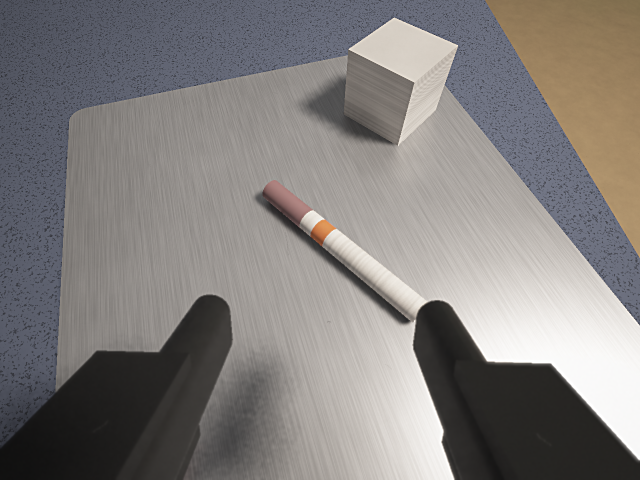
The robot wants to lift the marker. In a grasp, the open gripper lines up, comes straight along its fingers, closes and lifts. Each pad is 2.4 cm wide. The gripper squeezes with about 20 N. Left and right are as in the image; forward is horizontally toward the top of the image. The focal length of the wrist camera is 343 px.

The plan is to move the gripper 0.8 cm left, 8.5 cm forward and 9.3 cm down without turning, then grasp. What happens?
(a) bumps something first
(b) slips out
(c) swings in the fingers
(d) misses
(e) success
a
